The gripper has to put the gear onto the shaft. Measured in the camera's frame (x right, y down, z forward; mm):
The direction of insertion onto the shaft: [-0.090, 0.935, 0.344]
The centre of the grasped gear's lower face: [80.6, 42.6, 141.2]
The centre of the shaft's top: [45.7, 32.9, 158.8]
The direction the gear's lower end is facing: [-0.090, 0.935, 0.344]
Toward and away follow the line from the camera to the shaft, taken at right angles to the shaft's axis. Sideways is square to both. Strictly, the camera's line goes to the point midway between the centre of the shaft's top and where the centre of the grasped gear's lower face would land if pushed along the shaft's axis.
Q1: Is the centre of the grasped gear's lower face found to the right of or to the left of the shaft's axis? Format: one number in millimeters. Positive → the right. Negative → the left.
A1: 40.3
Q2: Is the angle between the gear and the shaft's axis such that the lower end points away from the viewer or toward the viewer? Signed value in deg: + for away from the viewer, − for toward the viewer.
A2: 0
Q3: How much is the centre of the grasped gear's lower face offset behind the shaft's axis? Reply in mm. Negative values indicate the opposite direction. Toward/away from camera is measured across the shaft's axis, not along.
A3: -0.4
